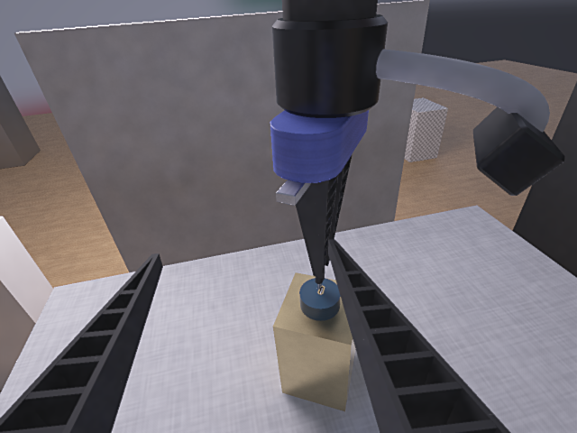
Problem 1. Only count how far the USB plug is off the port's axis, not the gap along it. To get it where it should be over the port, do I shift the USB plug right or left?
right

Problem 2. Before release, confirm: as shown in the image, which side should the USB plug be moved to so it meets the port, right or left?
Right

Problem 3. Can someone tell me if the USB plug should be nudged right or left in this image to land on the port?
It should be nudged right.
